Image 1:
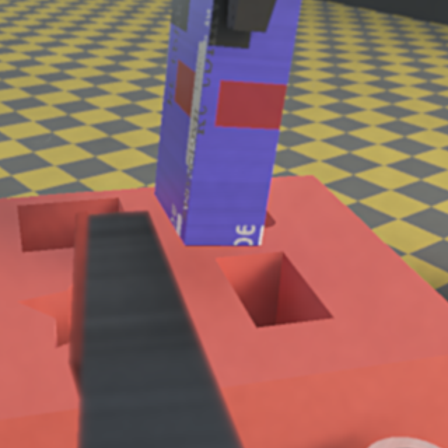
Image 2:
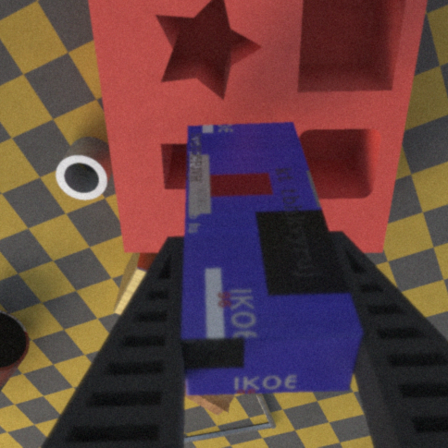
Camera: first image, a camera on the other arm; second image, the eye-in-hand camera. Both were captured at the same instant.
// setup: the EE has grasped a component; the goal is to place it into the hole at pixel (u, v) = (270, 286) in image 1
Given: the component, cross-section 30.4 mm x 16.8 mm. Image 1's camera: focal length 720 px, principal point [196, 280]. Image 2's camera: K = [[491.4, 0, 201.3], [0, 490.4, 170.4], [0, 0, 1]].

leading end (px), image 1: [203, 219]
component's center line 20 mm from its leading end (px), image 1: [214, 133]
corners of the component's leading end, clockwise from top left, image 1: [156, 196], [218, 198], [257, 246], [185, 246]
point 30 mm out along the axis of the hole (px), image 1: [282, 162]
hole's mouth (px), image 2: [208, 166]
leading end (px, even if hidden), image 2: [240, 147]
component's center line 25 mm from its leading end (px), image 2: [247, 199]
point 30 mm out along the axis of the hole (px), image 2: [205, 217]
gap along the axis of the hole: 13.3 mm
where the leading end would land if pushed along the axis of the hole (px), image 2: [239, 129]
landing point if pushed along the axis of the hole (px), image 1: [201, 270]
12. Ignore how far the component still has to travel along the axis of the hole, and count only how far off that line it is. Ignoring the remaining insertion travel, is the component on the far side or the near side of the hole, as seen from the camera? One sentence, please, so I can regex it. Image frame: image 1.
It is on the far side.
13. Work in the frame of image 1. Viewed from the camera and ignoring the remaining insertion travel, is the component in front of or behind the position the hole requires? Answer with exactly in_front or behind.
behind
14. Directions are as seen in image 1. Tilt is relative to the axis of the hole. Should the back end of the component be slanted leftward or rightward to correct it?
It should be slanted leftward.
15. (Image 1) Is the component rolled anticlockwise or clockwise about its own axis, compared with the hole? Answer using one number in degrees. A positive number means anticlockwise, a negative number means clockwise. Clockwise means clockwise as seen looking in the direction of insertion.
0
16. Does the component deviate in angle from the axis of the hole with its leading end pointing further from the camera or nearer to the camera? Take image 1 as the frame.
nearer
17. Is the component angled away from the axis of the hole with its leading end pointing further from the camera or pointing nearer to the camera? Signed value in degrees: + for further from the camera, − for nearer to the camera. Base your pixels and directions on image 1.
-5
